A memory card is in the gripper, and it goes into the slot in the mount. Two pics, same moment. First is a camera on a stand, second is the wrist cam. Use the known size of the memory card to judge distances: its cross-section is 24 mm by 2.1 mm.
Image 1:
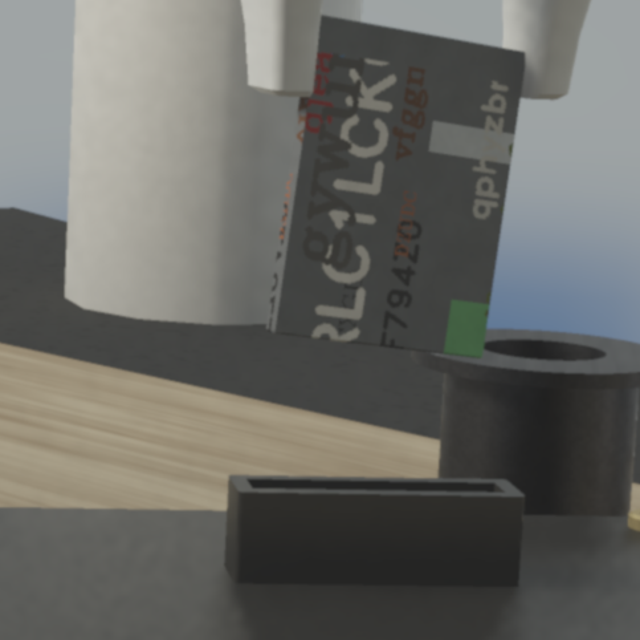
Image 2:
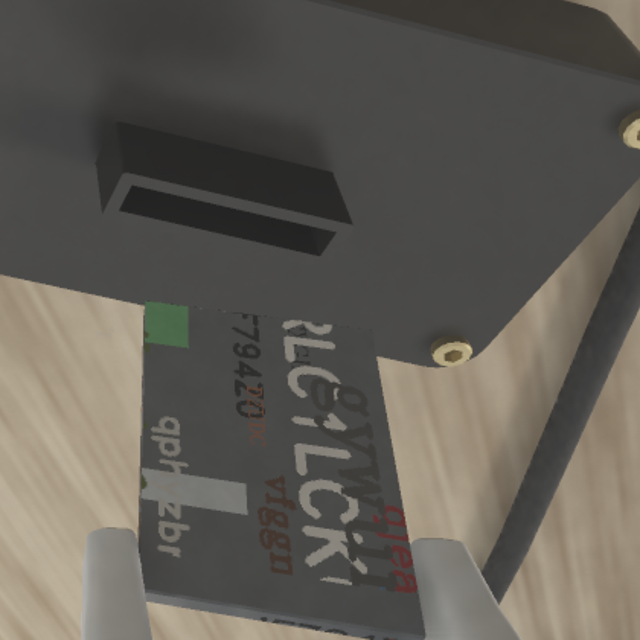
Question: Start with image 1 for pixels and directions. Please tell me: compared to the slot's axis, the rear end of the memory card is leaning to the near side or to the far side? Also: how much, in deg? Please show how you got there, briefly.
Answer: If it were straight, the memory card would be seen about 81° from end-on
It's seen about 87° from end-on
Its rear end leans 87 - 81 = 6° to the far side, so its leading end points to the near side
Answer: far side, 6°

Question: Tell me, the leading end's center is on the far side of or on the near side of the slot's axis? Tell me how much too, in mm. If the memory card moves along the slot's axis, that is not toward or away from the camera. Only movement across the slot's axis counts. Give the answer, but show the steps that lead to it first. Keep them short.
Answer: Image 1: leading end at (375, 345), slot at (375, 485)
Image 2: leading end at (255, 320), slot at (227, 221)
Let g be the gap along the axis, d the offset away from image 1's camera, and s the offset to the right in image 1
s ≈ -0.8 mm
In image 1 it looks 14.2 mm out along the axis: 0.98 g + 0.22 d = 14.2
In image 2 it looks 0.2 mm across the axis (right is positive): -0.73 d - 0.68 s = 0.2
Solving: g = 14.4 mm, d = 0.5 mm
Answer: far side, 0.5 mm

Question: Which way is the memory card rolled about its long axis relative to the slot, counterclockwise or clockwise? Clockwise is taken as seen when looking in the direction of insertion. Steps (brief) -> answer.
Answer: Across its leading end, its midline runs from (270, 332) to (476, 357)
Matched to the slot, that would run from (260, 329) to (488, 360)
So it's rolled about 15° counterclockwise
Answer: counterclockwise

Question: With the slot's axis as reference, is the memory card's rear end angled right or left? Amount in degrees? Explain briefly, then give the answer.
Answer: Leading end at (375, 345)
30 mm back along its center line: (418, 53)
If it were straight, that would be at (392, 50)
The difference has a component of 26.0 px right
At about 9.98 px/mm, that's 26.0 / 9.98 = 2.6 mm
Its rear end leans asin(2.6 / 30) = 5° that way, so its leading end points left
Answer: right, 5°
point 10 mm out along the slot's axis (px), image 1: (380, 389)
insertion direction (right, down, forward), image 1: [-0.04, 0.99, 0.14]
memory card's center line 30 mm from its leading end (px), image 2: (275, 596)
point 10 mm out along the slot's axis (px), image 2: (244, 284)
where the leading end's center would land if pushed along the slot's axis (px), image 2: (230, 226)
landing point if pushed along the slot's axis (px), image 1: (367, 483)

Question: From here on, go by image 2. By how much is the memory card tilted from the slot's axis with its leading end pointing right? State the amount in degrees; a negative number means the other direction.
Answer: 8
